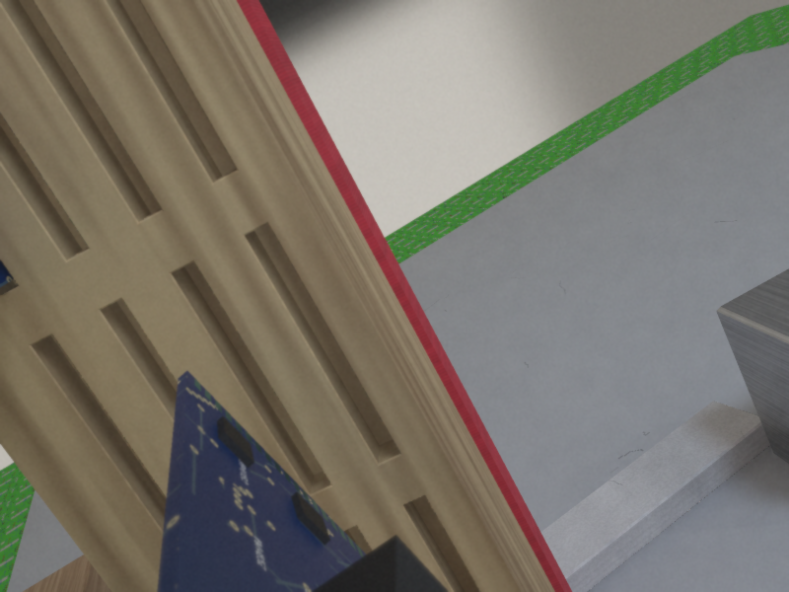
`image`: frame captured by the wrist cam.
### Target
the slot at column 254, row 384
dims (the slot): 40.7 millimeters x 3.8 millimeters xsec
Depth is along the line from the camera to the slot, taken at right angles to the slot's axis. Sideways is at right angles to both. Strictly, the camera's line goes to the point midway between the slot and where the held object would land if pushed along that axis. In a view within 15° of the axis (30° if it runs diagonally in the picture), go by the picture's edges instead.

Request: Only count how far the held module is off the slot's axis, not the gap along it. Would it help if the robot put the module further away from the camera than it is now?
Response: No
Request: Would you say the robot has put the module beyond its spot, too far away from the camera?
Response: Yes
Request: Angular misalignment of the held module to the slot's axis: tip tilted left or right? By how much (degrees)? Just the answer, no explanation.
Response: 10° left
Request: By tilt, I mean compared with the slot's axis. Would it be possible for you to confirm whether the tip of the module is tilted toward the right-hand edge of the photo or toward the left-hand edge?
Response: It is tilted toward the left-hand edge.
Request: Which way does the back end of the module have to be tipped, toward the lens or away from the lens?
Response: Away from the lens
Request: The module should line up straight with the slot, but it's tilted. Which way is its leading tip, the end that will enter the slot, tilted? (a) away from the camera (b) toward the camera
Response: a
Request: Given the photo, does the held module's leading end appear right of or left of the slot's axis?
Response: Right
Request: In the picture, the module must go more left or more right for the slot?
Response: More left
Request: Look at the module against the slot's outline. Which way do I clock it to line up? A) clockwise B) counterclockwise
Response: A
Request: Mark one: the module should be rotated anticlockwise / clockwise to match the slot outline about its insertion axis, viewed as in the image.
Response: clockwise
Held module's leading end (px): (277, 471)
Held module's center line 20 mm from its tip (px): (294, 535)
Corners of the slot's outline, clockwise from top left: (170, 273), (193, 262), (331, 485), (310, 495)
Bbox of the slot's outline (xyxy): [170, 262, 331, 495]
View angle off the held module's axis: 22°
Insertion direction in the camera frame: [0.00, -0.31, 0.95]
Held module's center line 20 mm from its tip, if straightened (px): (252, 561)
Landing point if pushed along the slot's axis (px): (287, 436)
